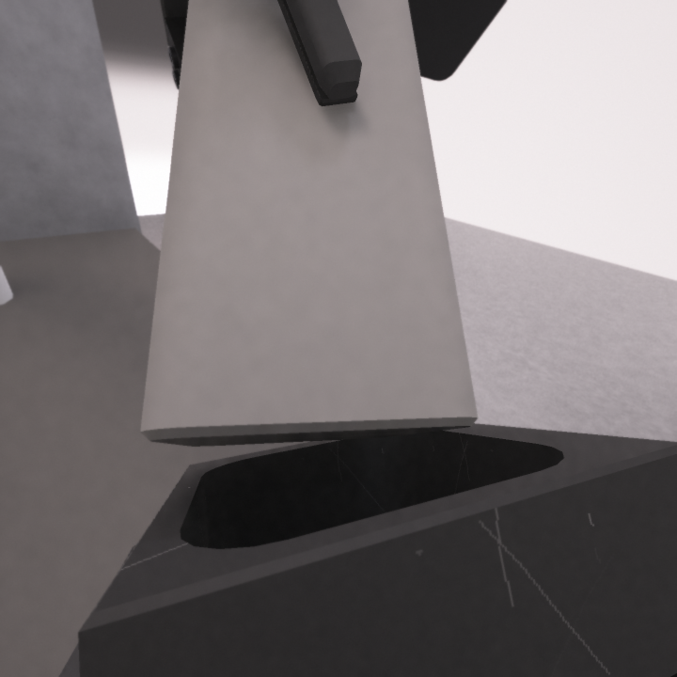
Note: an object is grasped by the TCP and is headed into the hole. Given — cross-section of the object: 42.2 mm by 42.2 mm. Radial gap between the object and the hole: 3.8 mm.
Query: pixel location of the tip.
(307, 438)
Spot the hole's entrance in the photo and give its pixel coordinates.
(351, 461)
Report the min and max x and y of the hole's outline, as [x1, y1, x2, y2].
[162, 426, 605, 573]
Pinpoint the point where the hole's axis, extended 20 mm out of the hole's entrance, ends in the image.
(334, 345)
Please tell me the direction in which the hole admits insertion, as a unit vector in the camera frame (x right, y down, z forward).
[0.14, 0.98, -0.14]
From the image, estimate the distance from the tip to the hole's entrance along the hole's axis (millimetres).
5
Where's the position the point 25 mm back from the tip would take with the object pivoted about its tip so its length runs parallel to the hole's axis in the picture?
(288, 292)
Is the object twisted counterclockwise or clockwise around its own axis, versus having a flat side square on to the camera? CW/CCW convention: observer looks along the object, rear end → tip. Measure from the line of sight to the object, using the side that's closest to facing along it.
counterclockwise
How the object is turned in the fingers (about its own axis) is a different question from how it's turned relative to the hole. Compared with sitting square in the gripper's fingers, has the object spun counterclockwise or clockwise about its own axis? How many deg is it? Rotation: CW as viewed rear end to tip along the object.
3° clockwise
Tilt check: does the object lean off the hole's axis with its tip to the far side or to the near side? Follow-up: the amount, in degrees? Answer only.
9° to the near side
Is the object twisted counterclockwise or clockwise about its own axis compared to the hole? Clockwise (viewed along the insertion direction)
clockwise
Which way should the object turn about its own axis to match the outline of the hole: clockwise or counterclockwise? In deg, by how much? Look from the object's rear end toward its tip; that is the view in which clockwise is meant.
3° counterclockwise
